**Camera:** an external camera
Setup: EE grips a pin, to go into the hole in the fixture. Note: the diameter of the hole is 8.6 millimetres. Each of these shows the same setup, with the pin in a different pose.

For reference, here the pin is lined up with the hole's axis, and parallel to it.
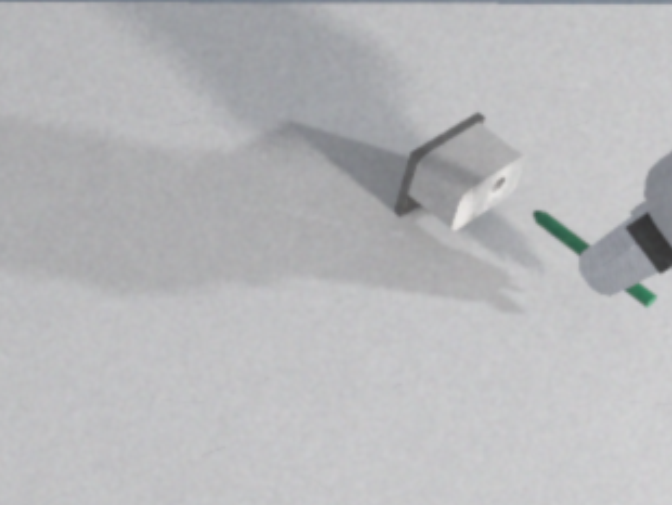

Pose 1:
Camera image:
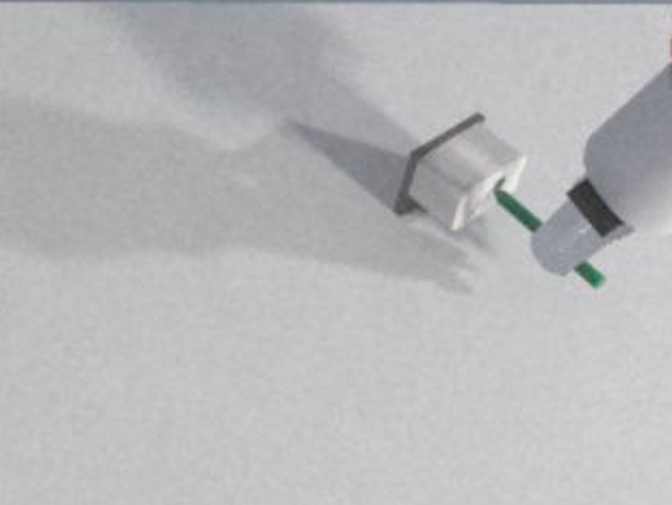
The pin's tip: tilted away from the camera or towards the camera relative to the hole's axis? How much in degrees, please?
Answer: away, 4 degrees

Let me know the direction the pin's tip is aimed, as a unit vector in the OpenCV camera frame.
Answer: [-0.52, -0.67, 0.52]

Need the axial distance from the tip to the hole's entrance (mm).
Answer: 2 mm

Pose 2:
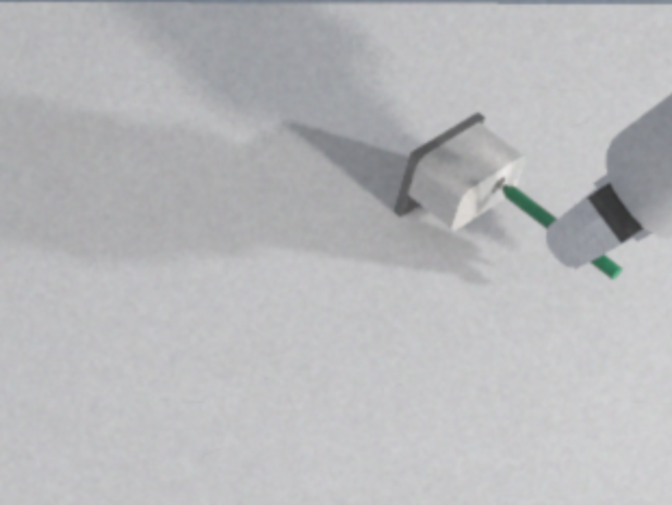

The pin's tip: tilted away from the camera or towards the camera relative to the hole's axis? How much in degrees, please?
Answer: 0 degrees

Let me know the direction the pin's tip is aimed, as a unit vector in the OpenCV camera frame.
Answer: [-0.60, -0.64, 0.48]

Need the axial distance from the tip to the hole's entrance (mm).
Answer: 2 mm

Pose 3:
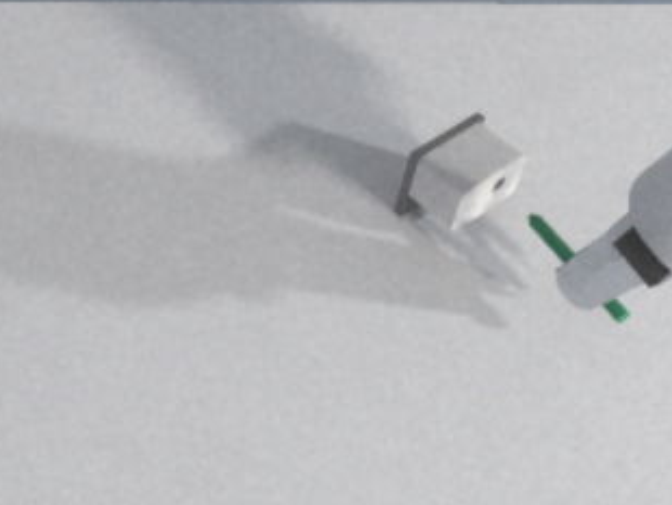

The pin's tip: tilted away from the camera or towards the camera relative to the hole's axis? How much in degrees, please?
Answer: away, 8 degrees

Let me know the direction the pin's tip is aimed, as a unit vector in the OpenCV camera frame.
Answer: [-0.43, -0.73, 0.54]

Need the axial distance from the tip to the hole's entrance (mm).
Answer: 20 mm

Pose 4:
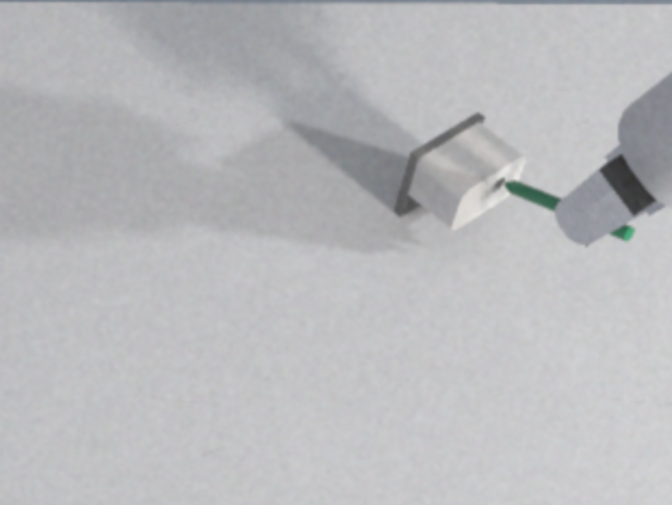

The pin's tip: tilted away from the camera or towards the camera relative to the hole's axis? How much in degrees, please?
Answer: away, 14 degrees

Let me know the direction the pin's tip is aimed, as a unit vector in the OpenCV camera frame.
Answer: [-0.56, -0.42, 0.71]

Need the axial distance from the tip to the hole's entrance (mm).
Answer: 3 mm

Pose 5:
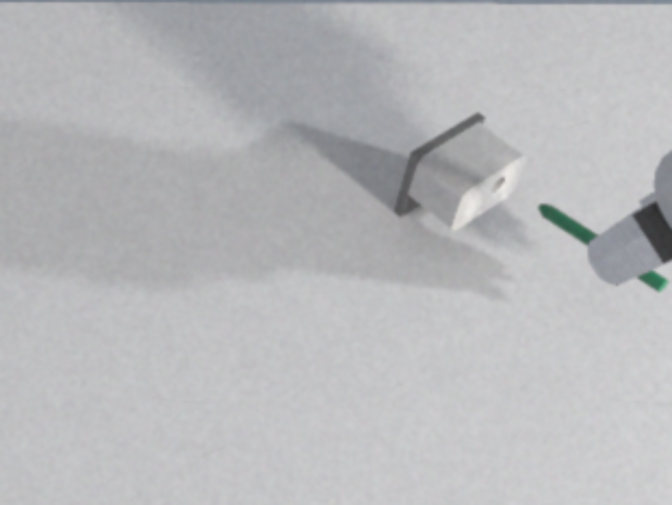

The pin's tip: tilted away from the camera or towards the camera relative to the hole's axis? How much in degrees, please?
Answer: away, 1 degree

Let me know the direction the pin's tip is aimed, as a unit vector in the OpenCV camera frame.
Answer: [-0.63, -0.58, 0.51]

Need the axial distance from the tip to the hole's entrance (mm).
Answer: 20 mm

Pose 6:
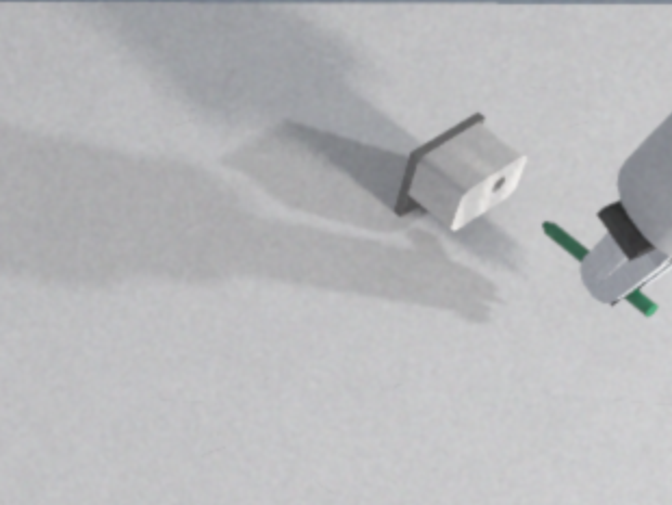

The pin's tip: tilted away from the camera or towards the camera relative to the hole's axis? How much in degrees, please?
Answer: away, 11 degrees

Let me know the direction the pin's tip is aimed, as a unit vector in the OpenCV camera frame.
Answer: [-0.48, -0.63, 0.62]

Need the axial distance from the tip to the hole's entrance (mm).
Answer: 27 mm
